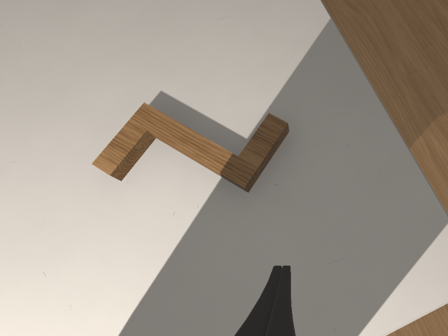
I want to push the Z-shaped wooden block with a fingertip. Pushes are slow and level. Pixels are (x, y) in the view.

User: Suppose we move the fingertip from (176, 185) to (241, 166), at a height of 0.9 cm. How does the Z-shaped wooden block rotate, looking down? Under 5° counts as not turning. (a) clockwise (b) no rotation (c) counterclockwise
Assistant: c
